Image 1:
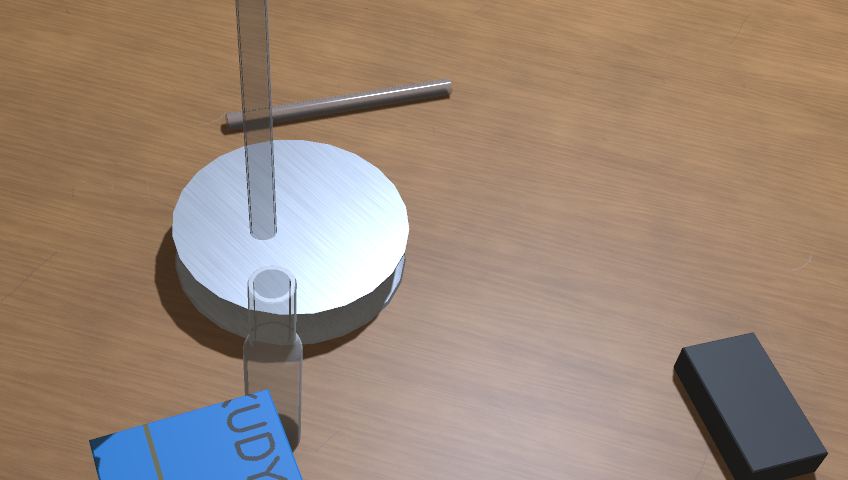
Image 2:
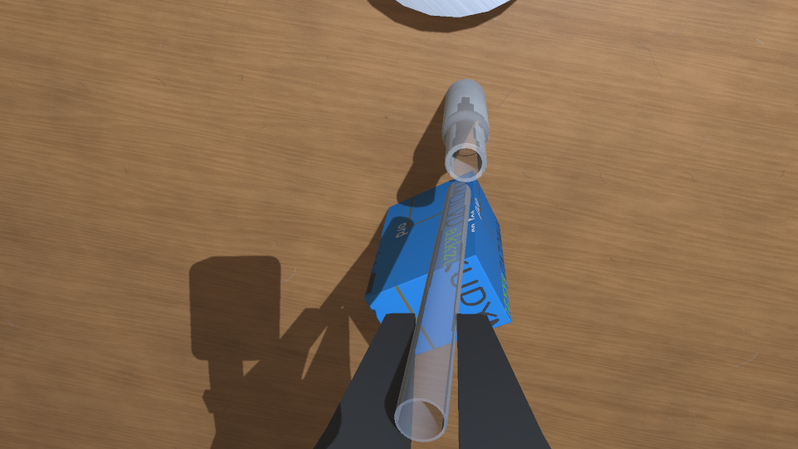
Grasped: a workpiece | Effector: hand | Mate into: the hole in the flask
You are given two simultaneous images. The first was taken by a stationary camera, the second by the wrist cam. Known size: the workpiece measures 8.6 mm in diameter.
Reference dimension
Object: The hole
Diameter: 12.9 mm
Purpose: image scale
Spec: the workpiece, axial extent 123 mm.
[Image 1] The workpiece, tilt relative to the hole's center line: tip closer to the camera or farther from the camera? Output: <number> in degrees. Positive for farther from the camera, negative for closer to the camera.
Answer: -7

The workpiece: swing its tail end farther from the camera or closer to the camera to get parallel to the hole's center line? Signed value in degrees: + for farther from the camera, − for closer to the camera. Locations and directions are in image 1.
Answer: -7

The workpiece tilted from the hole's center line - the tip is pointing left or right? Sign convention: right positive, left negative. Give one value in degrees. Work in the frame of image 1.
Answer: 1

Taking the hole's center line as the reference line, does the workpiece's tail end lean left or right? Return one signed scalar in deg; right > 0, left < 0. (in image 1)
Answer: -1

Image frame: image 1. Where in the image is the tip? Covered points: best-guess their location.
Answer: (263, 231)

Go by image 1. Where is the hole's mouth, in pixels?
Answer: (272, 283)

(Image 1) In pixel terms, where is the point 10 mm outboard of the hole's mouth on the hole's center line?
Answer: (271, 265)

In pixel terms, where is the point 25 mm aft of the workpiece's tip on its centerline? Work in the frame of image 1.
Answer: (260, 170)

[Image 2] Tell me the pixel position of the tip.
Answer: (459, 193)

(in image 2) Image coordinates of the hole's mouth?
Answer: (465, 163)

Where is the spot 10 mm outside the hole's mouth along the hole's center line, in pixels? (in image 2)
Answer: (465, 172)

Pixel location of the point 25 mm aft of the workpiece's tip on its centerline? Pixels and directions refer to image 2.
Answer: (455, 216)

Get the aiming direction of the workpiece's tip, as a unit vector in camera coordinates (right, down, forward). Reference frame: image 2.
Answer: [0.15, -0.35, 0.93]

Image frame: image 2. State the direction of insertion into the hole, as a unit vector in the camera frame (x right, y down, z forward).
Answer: [0.10, -0.45, 0.89]

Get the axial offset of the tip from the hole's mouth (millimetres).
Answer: 27.6

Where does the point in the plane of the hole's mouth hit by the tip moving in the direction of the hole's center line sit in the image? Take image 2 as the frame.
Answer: (459, 165)

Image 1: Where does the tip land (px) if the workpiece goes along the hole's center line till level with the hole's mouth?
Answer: (264, 284)
